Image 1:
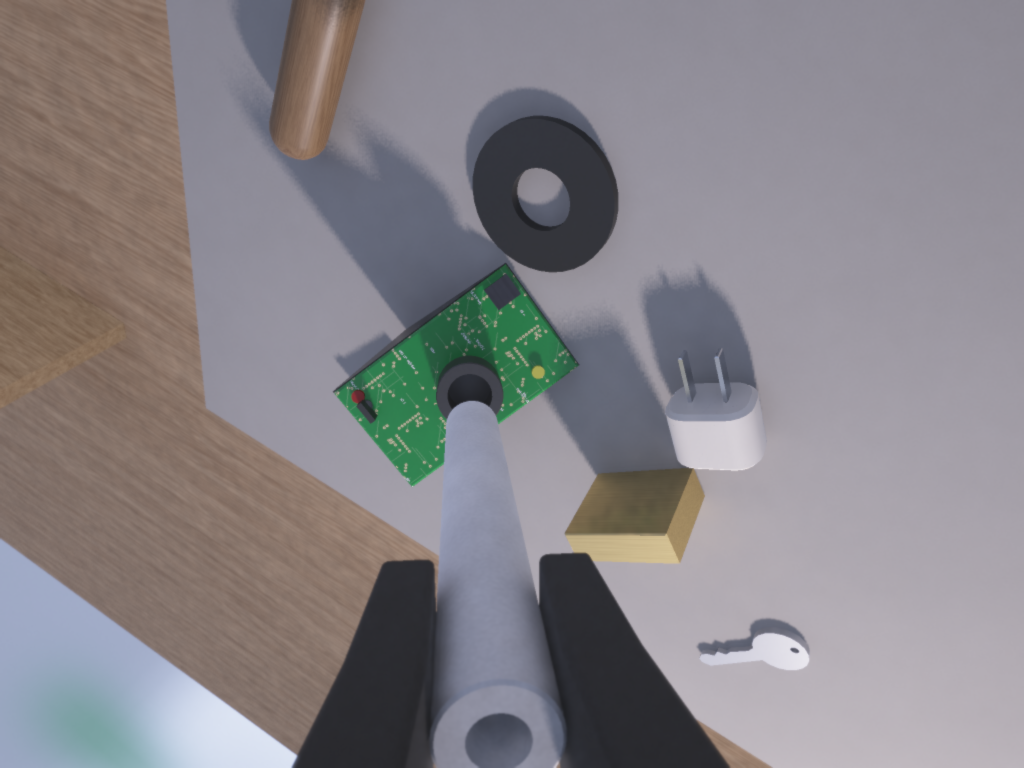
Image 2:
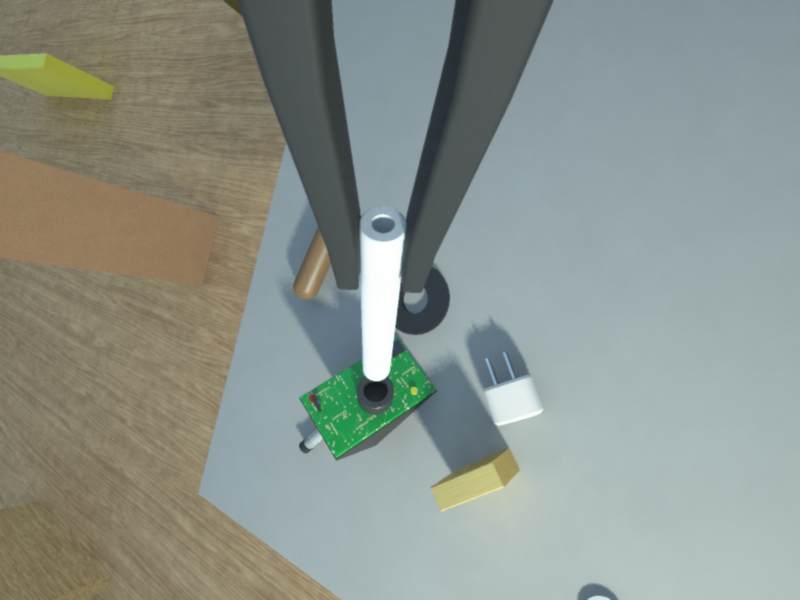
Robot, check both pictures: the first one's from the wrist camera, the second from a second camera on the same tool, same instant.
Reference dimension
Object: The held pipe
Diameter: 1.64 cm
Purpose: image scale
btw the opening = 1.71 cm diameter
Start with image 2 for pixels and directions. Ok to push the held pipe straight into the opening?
Yes. It's lined up and straight, so slide it straight in.
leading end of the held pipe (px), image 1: x=472, y=426
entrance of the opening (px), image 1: x=469, y=396
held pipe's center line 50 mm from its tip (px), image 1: x=476, y=482
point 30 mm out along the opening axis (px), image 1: x=471, y=416
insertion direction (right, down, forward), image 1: [-0.08, -0.21, 0.97]
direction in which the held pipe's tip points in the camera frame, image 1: [-0.08, -0.21, 0.97]
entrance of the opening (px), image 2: x=375, y=390
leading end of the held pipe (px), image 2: x=376, y=367
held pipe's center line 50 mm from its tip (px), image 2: x=378, y=332
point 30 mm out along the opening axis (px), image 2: x=376, y=374
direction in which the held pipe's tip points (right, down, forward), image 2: [-0.06, 0.49, 0.87]
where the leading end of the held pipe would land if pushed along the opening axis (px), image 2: x=375, y=390
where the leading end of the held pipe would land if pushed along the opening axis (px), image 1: x=469, y=396
